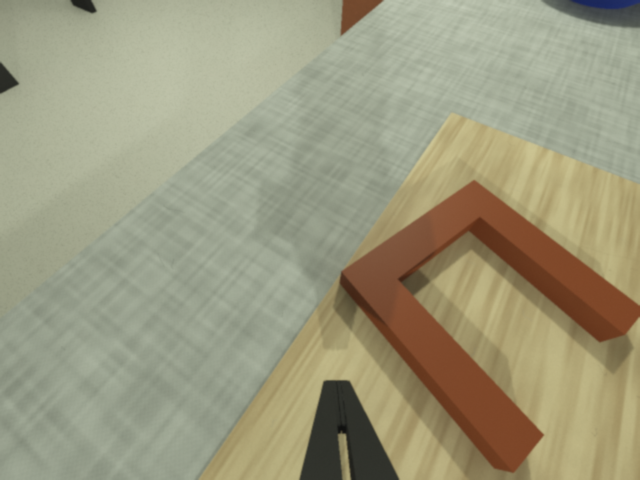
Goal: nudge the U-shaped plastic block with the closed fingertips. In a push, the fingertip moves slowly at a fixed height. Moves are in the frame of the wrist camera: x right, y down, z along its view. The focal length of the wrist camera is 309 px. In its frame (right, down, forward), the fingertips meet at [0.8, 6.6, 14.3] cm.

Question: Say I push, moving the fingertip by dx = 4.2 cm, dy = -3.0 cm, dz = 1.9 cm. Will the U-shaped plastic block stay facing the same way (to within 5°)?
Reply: Yes.
